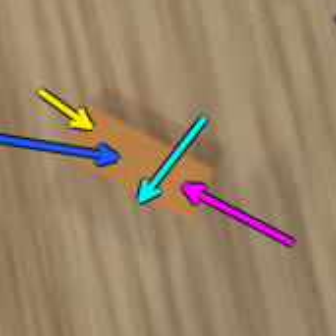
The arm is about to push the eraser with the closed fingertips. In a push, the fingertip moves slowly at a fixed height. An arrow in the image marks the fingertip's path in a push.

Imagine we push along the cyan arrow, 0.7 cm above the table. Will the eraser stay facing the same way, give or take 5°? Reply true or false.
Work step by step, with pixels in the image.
The push goes from [203, 119] to [141, 199].
In the image, it goes mostly down.
The center of mass is at [138, 162].
The push's line passes right of the center of mass.
Pushing down, right of the center of mass, turns it clockwise.
Answer: false
